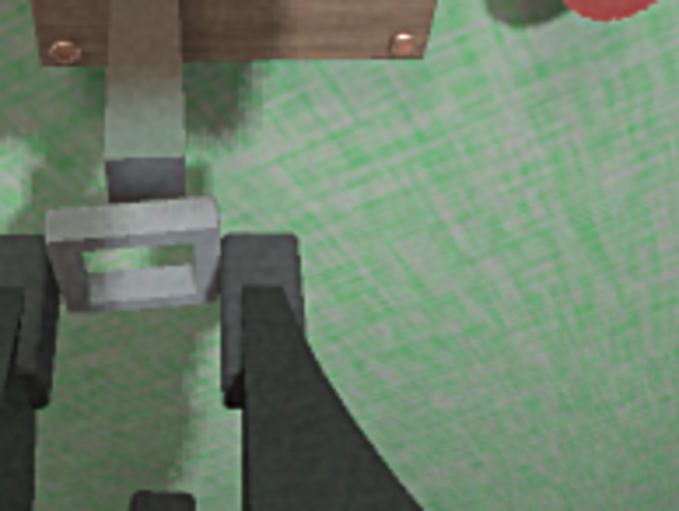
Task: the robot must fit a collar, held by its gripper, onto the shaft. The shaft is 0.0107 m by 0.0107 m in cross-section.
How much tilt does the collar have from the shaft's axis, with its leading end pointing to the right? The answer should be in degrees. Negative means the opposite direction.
-3
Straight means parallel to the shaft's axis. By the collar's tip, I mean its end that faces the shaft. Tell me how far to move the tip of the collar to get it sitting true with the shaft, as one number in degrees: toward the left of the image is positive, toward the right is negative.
-3°
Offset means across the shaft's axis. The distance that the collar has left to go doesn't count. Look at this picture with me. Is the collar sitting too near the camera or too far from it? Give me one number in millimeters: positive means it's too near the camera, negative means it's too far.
-1.6 mm
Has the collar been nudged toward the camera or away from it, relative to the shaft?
Away from it
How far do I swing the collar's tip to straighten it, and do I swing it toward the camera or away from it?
6°, away from the camera
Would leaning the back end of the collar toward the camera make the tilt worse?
No
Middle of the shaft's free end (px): [146, 183]
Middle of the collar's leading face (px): [136, 243]
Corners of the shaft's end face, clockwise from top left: [103, 159], [185, 156], [186, 206], [109, 209]
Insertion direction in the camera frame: [-0.04, -0.76, 0.65]
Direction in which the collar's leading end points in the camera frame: [-0.09, -0.83, 0.55]
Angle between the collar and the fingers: 9 degrees
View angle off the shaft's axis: 51 degrees
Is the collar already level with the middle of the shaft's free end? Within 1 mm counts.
No
